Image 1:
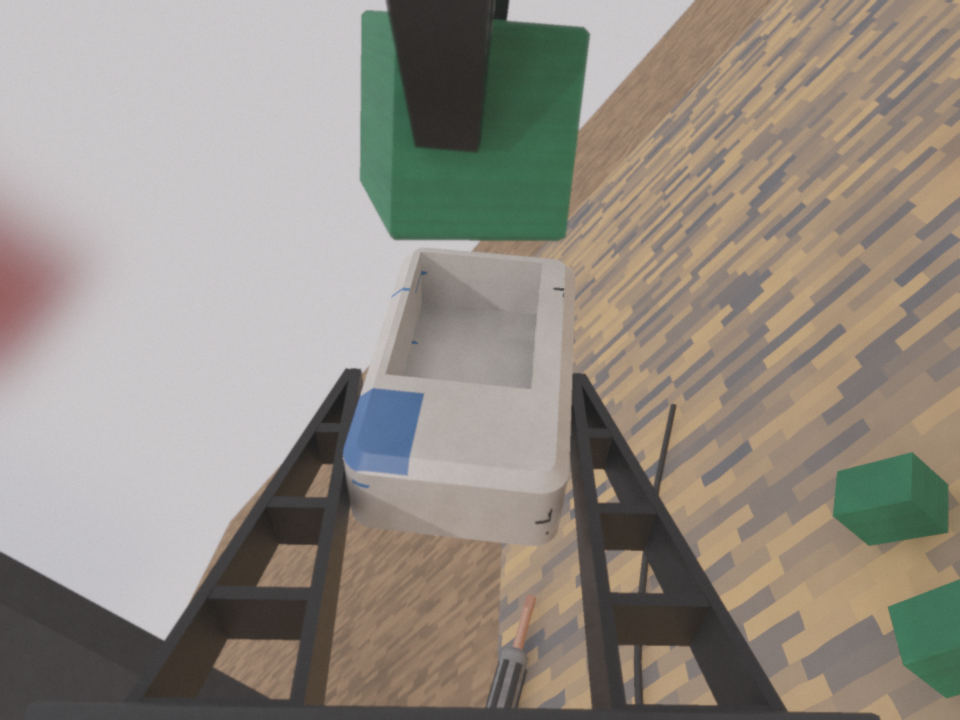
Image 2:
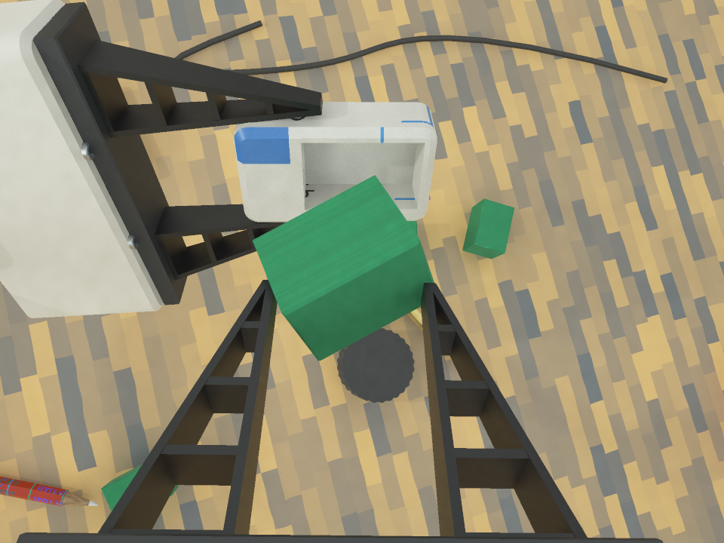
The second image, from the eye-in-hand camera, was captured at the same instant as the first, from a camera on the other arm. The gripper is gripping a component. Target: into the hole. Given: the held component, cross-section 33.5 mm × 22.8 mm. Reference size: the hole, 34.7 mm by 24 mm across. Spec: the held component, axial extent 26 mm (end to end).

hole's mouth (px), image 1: [470, 313]
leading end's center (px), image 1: [451, 210]
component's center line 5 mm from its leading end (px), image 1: [453, 175]
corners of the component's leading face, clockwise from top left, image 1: [364, 185], [493, 188], [558, 241], [394, 240]
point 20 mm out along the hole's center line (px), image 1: [473, 218]
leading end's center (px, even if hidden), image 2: [328, 235]
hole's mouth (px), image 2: [362, 177]
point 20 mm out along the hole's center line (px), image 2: [365, 222]
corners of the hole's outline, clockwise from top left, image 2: [300, 142], [425, 142], [416, 209], [304, 210]
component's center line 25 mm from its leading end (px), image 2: [365, 304]
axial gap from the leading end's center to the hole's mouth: 27.5 mm
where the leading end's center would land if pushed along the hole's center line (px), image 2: [328, 171]
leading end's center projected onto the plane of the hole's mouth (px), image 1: [450, 349]
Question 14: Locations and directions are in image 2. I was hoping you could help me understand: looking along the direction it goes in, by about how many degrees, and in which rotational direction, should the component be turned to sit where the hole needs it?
20° clockwise
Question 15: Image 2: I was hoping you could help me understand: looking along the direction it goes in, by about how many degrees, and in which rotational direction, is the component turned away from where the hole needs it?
20° counterclockwise
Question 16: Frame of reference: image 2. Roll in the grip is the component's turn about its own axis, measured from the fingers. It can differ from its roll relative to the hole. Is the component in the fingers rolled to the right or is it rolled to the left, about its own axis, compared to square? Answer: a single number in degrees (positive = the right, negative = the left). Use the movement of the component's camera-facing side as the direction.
-20
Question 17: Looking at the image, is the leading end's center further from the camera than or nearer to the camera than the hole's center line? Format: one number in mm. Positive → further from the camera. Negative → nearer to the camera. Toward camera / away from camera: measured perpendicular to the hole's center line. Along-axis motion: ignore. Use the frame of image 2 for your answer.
-2.7
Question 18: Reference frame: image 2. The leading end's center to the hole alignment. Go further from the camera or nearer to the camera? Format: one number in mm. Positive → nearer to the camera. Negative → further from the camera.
-2.7
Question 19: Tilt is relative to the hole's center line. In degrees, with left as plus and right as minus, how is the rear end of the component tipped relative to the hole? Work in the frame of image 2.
-20°
